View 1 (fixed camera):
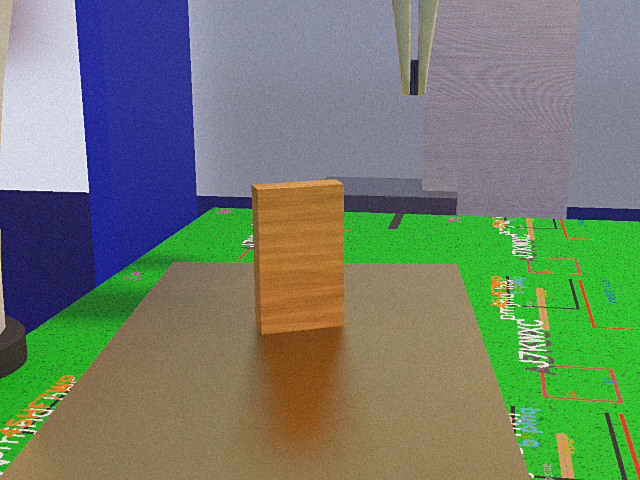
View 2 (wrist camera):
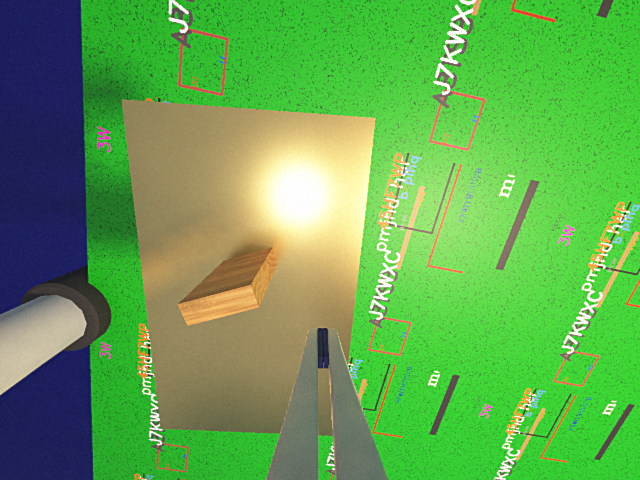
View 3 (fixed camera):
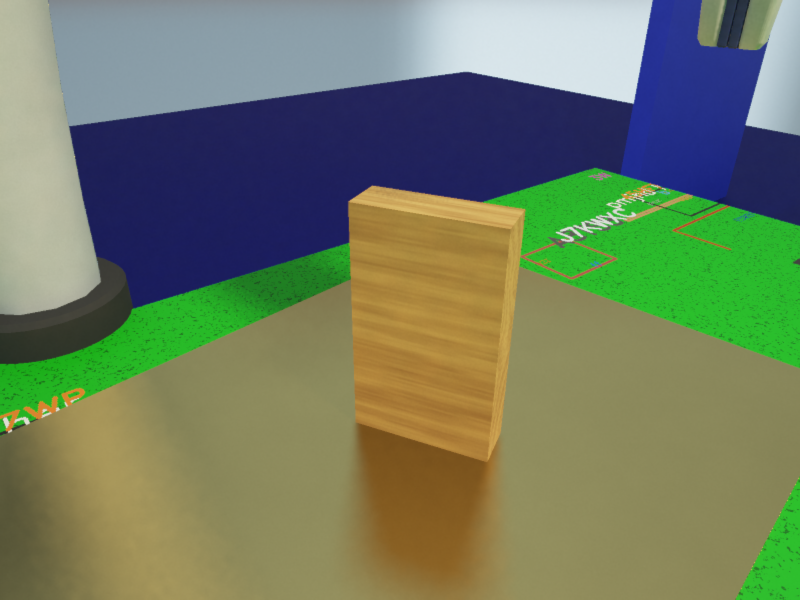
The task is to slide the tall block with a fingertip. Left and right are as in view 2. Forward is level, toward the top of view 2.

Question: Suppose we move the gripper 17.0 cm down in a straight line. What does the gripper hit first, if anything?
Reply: The table
